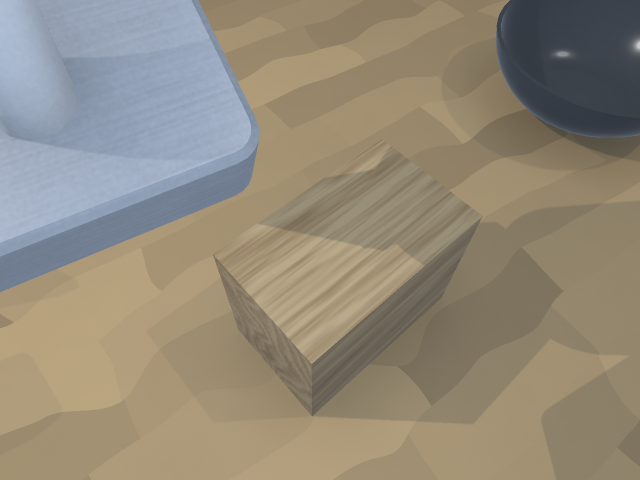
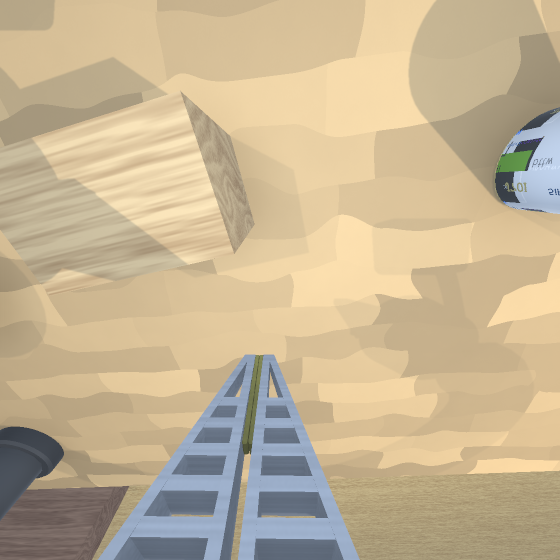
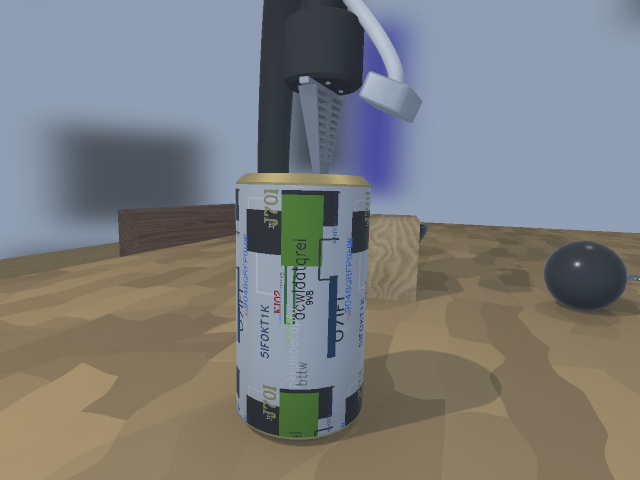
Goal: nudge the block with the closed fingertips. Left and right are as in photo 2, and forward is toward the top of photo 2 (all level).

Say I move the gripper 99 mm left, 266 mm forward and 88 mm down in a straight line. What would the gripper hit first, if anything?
The block
